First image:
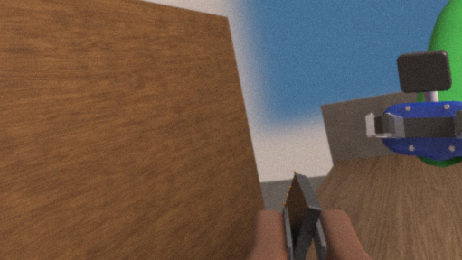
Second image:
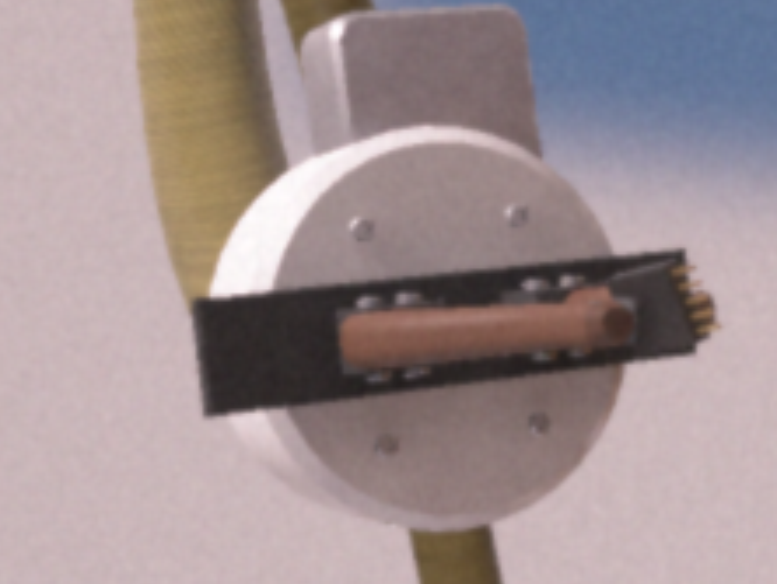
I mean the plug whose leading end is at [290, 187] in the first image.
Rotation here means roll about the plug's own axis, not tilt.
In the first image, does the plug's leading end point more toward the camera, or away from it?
Away
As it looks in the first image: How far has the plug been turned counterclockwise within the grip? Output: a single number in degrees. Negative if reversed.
-18
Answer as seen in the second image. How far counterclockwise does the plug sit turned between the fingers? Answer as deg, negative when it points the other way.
+18
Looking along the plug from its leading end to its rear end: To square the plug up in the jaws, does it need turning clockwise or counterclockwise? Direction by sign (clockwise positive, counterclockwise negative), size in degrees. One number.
+18
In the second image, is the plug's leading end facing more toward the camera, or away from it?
Toward
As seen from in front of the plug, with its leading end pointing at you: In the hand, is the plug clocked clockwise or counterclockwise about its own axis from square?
Counterclockwise
